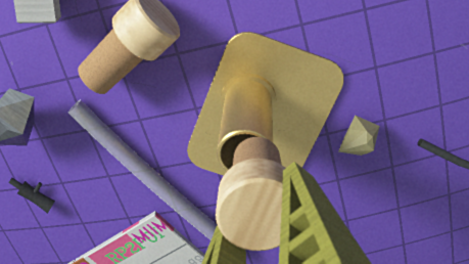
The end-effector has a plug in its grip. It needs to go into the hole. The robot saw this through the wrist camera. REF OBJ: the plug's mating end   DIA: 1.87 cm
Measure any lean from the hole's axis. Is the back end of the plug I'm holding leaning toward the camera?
Yes.

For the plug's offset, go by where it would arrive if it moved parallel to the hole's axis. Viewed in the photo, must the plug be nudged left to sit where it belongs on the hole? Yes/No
Yes

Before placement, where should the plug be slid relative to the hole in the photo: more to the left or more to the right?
It should be slid more to the left.
